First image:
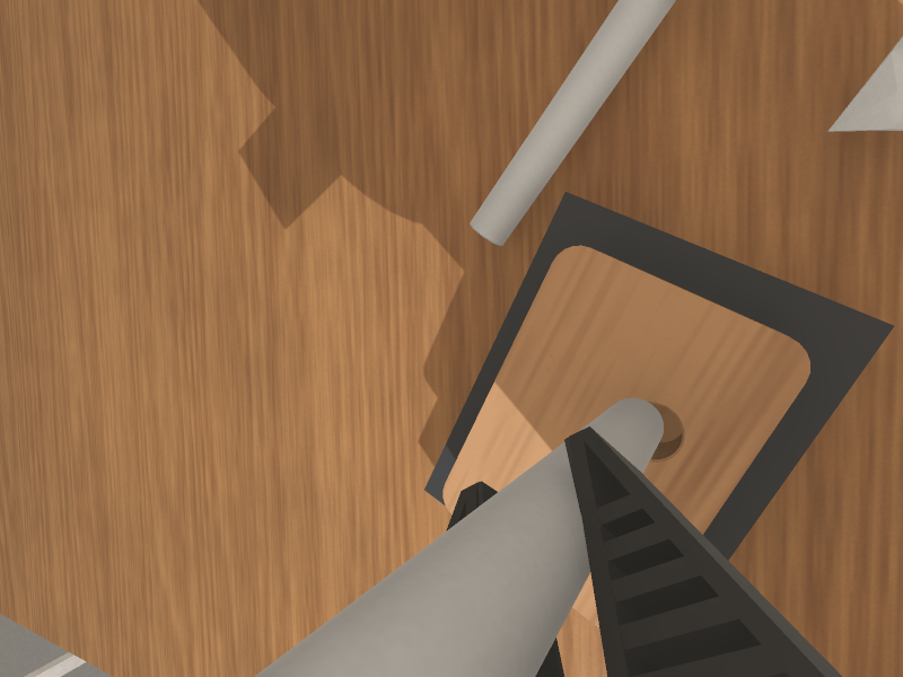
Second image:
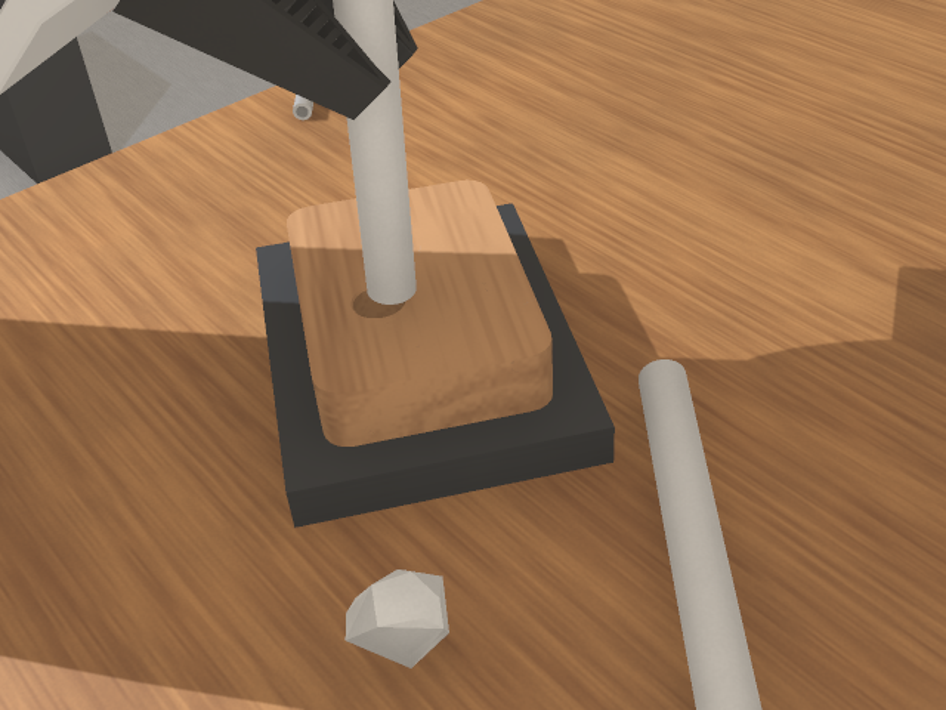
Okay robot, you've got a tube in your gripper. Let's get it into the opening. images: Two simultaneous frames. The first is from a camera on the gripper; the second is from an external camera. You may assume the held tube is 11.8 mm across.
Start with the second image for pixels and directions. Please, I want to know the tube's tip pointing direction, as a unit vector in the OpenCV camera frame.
[0.03, 0.74, 0.67]
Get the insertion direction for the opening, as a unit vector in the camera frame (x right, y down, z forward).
[0.06, 0.76, 0.65]
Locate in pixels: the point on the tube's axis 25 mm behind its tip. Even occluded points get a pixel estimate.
x=383, y=201
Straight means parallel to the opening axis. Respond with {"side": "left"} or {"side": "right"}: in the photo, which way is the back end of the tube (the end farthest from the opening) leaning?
{"side": "right"}
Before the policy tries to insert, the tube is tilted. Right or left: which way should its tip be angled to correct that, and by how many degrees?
Right, 2 degrees
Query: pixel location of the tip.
x=391, y=288
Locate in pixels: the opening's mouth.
x=378, y=301
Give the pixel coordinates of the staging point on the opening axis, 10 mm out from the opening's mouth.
x=373, y=267
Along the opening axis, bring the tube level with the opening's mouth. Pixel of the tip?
x=393, y=299
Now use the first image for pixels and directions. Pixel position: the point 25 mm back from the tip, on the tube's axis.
x=611, y=451
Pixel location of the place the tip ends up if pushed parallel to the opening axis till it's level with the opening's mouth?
x=636, y=422
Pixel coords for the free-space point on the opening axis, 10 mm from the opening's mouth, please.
x=645, y=443
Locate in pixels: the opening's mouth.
x=651, y=432
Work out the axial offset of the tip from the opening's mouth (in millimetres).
3
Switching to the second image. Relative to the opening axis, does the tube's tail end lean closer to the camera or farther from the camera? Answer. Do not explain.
Closer
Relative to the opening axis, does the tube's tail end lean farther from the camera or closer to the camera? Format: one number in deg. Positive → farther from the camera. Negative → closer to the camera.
-2
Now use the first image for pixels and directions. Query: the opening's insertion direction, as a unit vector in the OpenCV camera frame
[0.47, -0.06, 0.88]
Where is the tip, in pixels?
x=634, y=425
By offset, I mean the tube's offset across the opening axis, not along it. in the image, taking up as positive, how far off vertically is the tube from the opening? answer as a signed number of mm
+2 mm
